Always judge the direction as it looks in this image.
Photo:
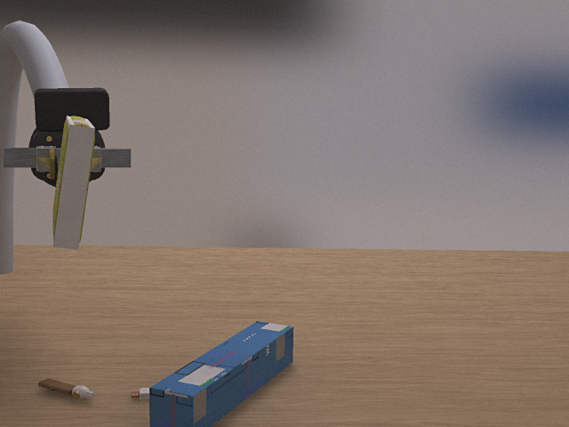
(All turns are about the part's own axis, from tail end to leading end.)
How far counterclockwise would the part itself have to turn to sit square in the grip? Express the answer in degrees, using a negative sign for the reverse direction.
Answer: 8
